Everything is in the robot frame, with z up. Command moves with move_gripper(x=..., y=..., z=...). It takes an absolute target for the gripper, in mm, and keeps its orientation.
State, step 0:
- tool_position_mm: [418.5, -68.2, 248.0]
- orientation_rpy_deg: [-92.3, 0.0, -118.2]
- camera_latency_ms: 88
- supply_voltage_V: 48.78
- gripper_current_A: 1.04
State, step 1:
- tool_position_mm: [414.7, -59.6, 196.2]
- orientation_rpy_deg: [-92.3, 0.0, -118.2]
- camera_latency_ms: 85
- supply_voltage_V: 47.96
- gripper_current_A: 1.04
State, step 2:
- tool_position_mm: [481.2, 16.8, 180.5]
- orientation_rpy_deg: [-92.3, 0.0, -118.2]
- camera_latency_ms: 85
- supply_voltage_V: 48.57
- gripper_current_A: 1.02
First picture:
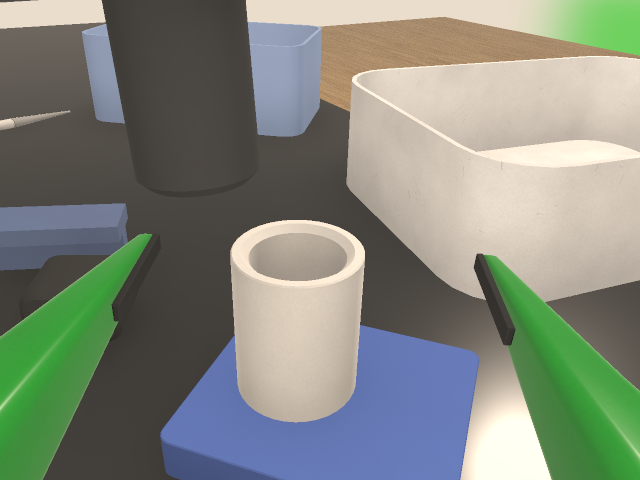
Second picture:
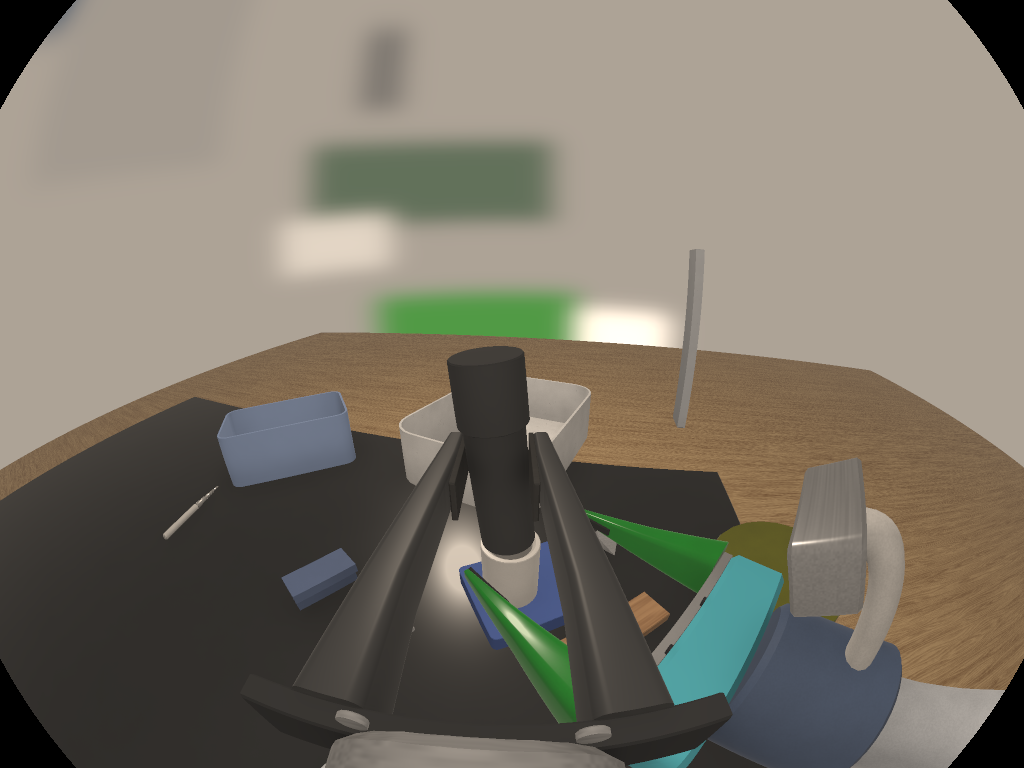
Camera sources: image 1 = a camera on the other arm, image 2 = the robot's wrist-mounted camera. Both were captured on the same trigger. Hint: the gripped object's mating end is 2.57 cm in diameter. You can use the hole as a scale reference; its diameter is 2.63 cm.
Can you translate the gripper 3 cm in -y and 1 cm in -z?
move_gripper(x=481.2, y=-13.2, z=170.5)
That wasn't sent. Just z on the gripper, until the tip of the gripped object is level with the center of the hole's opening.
move_gripper(x=481.2, y=16.8, z=151.9)
